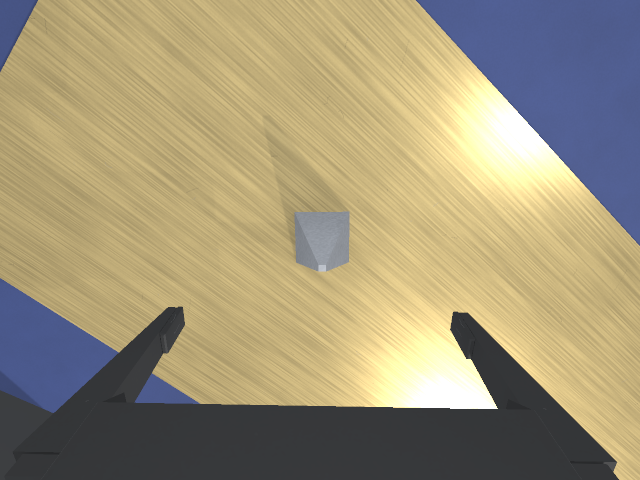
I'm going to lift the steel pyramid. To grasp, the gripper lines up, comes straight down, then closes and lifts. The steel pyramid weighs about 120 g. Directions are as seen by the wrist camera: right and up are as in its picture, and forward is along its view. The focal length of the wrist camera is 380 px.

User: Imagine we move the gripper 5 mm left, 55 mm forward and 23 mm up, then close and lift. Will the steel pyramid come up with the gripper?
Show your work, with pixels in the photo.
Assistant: Open fingertips: (212, 250) and (405, 254)
Their height above the table: 23 mm
Way in: clear.
The fingers overlap it by 19 mm from their tips.
Width at the pads: 15 mm
Once gripped, the pads press on it about 20° from head-on.
Weight: about 120 g
Center of mass: (322, 245), 0 mm horizontally from the middle of where it's gripped
The pads can hold that.
Answer: Yes

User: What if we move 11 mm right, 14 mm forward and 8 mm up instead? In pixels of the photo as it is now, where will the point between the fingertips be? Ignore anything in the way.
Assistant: (344, 290)

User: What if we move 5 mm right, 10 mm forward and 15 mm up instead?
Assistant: (330, 276)

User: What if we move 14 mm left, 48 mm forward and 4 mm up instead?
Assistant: (291, 290)

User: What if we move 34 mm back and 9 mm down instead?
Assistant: (317, 371)

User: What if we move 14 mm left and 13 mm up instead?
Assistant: (280, 282)

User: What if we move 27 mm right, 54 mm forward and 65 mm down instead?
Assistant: (369, 420)

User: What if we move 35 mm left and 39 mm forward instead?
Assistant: (245, 301)
